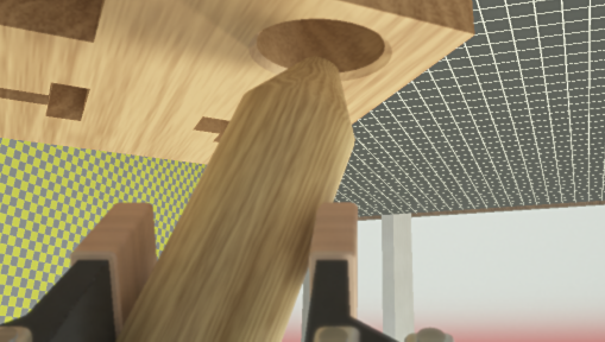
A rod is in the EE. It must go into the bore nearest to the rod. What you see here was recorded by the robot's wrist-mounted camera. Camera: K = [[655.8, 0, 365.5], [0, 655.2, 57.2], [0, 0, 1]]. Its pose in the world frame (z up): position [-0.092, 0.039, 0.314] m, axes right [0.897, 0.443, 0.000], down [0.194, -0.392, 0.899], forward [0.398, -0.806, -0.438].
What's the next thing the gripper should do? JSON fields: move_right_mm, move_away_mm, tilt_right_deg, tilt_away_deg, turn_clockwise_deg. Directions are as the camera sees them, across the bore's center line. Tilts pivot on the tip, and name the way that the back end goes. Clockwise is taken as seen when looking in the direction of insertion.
{"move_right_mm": -0.3, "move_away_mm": -2.2, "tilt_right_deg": 18, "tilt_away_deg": 11, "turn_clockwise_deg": 0}
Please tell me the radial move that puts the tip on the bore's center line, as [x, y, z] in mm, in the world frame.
[-1.1, 1.9, 0.0]
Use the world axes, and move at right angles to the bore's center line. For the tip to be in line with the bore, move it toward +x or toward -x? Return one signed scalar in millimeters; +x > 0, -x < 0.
-1.1
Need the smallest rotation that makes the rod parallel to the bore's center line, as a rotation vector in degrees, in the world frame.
[3, 21, 0]
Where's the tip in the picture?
[321, 69]
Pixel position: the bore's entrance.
[320, 53]
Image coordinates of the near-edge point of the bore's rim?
[321, 22]
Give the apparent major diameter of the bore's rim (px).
129 px
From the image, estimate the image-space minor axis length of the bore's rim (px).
57 px
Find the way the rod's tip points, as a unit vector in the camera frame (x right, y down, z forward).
[0.29, -0.75, 0.59]
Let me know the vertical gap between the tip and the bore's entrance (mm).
3.8 mm
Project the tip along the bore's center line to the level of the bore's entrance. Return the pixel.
[321, 57]
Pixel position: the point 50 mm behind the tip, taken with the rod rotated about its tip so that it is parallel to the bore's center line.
[315, 253]
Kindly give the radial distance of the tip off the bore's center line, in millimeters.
2.2 mm
